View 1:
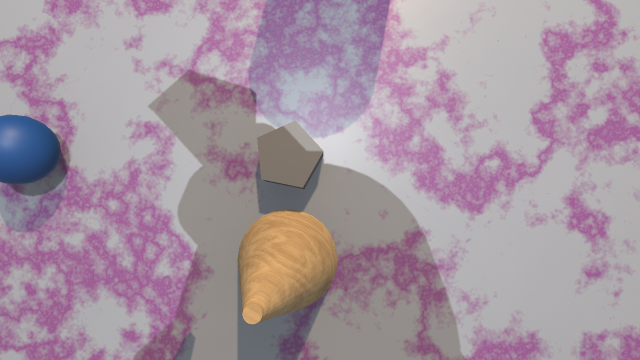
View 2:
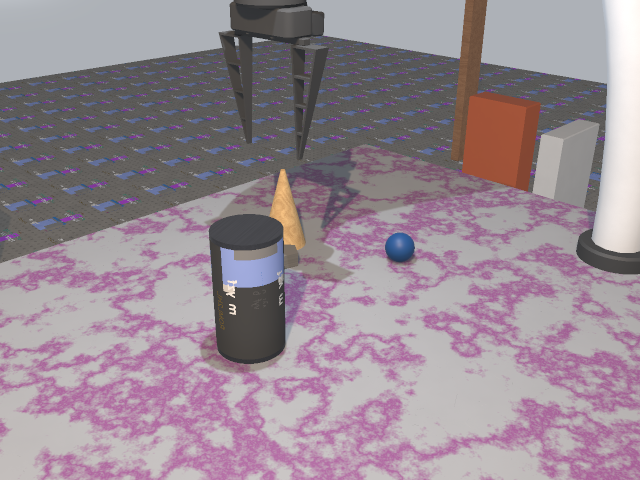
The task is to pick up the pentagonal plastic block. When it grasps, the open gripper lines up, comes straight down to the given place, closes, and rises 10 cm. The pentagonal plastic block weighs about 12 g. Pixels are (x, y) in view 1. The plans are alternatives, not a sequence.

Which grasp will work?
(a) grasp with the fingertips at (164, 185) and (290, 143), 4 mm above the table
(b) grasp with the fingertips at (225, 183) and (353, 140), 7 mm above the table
(b)

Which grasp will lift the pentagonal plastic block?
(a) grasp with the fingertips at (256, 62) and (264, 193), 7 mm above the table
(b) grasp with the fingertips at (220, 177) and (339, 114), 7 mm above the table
(b)

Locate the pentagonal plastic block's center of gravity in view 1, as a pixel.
(289, 157)
